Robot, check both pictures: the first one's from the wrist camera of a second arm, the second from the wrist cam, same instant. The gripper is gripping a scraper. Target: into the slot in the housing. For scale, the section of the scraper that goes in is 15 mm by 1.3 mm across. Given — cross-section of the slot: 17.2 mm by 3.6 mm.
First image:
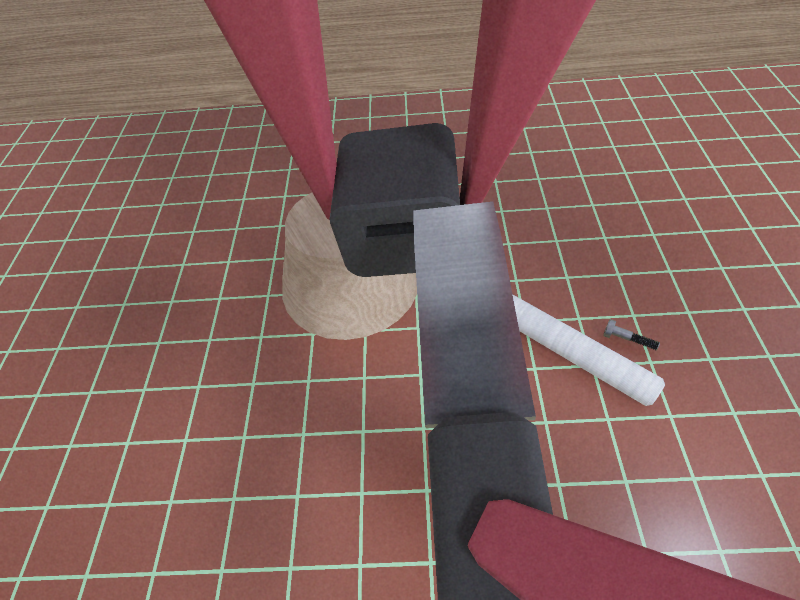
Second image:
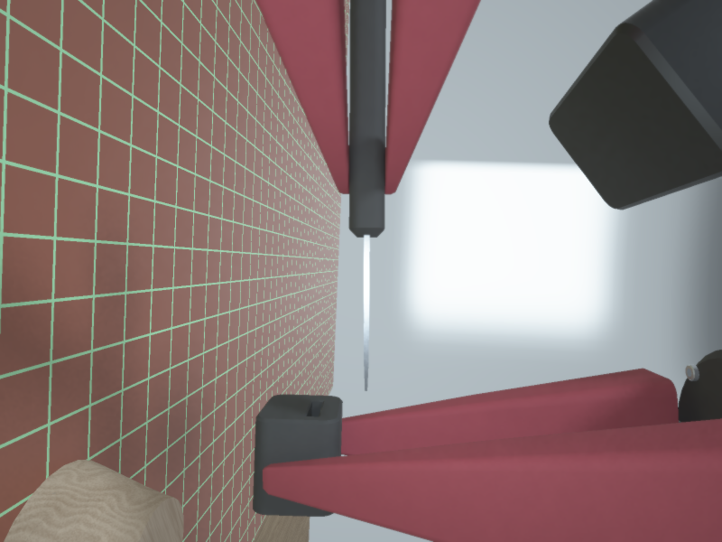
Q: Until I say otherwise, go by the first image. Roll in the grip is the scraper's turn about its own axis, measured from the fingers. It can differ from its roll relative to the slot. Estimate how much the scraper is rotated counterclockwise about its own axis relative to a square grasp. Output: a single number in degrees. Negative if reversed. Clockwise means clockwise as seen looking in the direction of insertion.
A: 0.0
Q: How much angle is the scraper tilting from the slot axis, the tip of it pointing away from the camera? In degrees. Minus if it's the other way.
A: -1.3
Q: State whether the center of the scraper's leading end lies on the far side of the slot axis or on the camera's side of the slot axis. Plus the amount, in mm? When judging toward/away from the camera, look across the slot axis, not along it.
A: Camera's side, 16.1 mm
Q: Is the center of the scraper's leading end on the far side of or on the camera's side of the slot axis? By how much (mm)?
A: Camera's side, 16.1 mm
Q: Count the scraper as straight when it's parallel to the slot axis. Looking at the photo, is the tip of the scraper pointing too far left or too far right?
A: It's pointing too far left.
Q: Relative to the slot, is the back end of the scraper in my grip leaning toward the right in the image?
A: Yes
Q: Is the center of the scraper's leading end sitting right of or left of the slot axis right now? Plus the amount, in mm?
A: Right, 10.3 mm
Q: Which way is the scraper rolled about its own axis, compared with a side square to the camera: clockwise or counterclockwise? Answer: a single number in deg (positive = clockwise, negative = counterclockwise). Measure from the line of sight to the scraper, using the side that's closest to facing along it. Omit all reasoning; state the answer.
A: 2.5
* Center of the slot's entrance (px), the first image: [402, 229]
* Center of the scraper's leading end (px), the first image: [453, 207]
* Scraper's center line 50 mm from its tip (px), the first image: [488, 487]
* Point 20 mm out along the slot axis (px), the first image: [402, 302]
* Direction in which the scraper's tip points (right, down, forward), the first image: [-0.03, -0.82, 0.57]
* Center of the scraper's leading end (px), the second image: [366, 383]
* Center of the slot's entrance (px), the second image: [315, 407]
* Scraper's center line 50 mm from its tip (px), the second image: [367, 205]
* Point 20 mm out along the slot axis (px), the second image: [317, 342]
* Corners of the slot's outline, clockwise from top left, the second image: [312, 400], [323, 400], [318, 416], [305, 415]
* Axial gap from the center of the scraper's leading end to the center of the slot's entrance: 10.3 mm
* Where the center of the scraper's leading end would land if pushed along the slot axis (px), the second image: [365, 420]
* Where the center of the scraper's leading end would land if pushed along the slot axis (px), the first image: [450, 170]
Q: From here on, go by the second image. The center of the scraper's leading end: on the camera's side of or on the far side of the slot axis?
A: Camera's side
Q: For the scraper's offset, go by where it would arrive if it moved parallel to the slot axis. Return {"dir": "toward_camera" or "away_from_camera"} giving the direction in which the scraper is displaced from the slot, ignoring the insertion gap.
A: {"dir": "toward_camera"}
